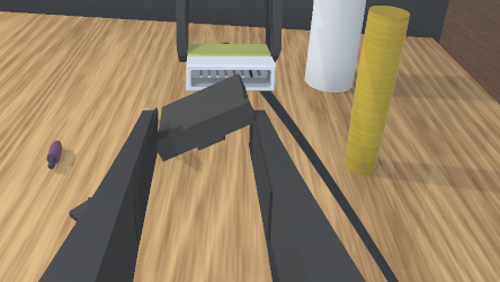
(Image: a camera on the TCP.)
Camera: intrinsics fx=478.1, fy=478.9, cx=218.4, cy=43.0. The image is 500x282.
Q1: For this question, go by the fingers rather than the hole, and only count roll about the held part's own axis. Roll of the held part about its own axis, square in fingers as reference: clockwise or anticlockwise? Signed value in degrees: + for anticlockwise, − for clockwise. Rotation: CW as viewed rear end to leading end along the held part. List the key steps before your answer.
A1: Across its leading end, its midline runs from [165, 114] to [242, 80]
Square in the fingers, that would run from [161, 97] to [245, 97]
So it's rolled about 25° anticlockwise
=> 25
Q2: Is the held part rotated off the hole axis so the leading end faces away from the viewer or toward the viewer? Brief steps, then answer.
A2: If it were straight, the held part would be seen about 23° from end-on
It's seen about 24° from end-on
Its rear end leans 24 - 23 = 1° away from the viewer, so its leading end points toward the viewer
=> toward
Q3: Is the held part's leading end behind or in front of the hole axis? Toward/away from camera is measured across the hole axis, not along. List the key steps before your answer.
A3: Leading end at [203, 97], hole at [231, 78]
Gap along the axis ≈ 10.1 mm
Pushed straight in, it lands at [203, 84]
Its miss has a component of 3.3 px away from the viewer
Scale that way ≈ 3.23 px/mm
Offset = 3.3 / 3.23 = 1.0 mm
=> behind
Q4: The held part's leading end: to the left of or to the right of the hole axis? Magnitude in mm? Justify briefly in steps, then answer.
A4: Leading end at [203, 97], hole at [231, 78]
Gap along the axis ≈ 10.1 mm
Pushed straight in, it lands at [203, 84]
Its miss has a component of 27.9 px to the left
Scale that way ≈ 3.43 px/mm
Offset = 27.9 / 3.43 = 8.1 mm
=> 8.1 mm left
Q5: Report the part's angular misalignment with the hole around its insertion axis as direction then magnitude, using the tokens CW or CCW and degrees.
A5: CCW 25
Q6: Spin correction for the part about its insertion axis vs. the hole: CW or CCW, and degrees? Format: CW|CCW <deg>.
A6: CW 25
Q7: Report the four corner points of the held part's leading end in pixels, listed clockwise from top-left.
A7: [161, 106], [238, 72], [246, 88], [169, 121]
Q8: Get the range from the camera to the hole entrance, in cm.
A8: 14.0 cm
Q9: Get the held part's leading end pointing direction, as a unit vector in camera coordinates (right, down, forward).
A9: [-0.05, -0.31, 0.95]
